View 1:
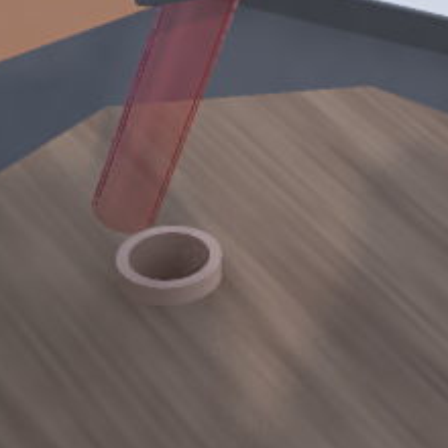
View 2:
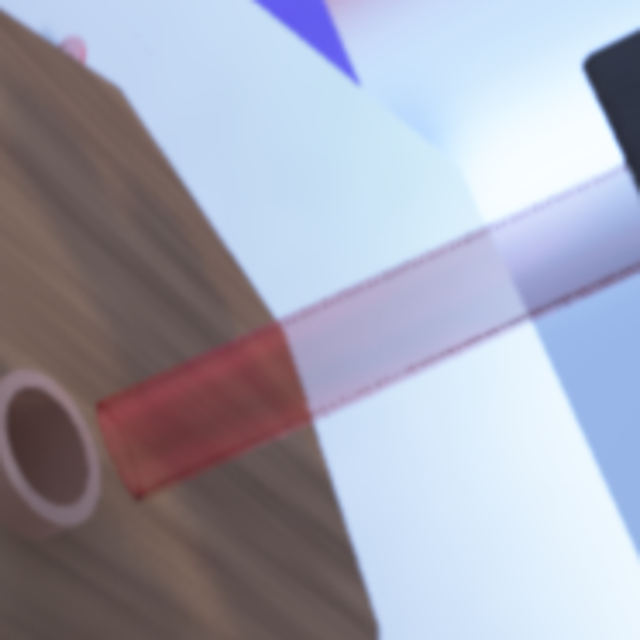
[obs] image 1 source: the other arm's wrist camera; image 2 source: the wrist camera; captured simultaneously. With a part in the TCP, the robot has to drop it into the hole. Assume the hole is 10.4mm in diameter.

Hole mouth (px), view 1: (169, 255)
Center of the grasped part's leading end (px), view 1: (123, 210)
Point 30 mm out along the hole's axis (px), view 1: (158, 55)
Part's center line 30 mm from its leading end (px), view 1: (190, 24)
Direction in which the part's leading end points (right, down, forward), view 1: [-0.40, 0.75, 0.53]
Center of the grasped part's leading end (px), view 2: (119, 451)
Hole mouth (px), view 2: (48, 445)
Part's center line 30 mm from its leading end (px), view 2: (481, 285)
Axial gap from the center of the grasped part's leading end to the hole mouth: 8.3 mm
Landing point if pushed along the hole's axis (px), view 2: (33, 492)
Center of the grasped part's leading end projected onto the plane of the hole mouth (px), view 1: (127, 263)
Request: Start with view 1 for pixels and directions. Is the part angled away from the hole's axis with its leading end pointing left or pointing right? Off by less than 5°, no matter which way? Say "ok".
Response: Left
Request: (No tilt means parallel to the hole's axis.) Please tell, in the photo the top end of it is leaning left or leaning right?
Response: right
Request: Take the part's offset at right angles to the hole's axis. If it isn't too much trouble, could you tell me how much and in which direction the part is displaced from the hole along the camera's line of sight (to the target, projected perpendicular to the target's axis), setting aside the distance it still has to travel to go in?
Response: 1.0 mm toward the camera
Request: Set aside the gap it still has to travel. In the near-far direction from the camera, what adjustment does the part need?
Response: Move it farther from the camera.
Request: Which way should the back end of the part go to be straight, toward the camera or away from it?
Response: Away from the camera, by 8.1°.
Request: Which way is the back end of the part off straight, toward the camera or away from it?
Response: Toward the camera, by 8.1°.
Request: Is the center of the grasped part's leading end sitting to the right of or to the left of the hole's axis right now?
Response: Left
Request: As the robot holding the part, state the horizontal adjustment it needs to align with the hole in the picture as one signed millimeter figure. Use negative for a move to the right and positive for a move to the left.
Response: -5.3 mm
